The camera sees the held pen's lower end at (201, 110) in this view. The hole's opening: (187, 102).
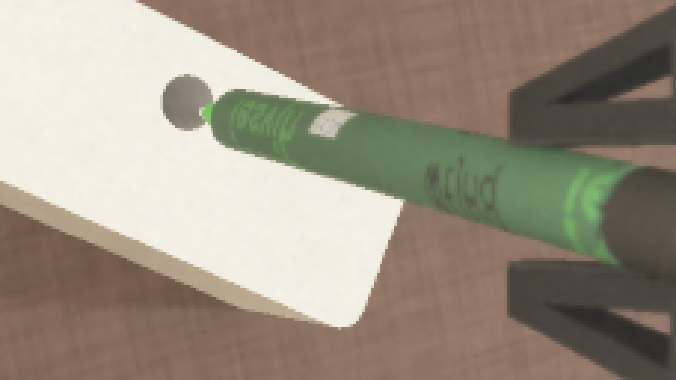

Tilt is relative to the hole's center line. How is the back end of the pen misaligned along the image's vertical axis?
Tilted down
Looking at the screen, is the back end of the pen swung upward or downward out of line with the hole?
downward
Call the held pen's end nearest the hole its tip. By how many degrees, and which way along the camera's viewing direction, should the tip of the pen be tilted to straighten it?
2° toward the camera
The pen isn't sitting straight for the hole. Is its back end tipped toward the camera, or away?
Toward
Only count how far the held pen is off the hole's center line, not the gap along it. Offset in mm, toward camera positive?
5.8 mm
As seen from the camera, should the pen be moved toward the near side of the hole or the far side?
far
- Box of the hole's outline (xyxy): [161, 74, 213, 130]
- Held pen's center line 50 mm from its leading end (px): (326, 140)
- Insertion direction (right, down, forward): [-0.42, -0.03, 0.91]
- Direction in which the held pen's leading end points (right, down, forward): [-0.41, -0.17, 0.90]
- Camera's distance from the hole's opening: 25.2 cm
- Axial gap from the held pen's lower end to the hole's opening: 20.9 mm
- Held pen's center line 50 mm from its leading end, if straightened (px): (329, 89)
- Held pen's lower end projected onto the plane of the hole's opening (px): (161, 117)
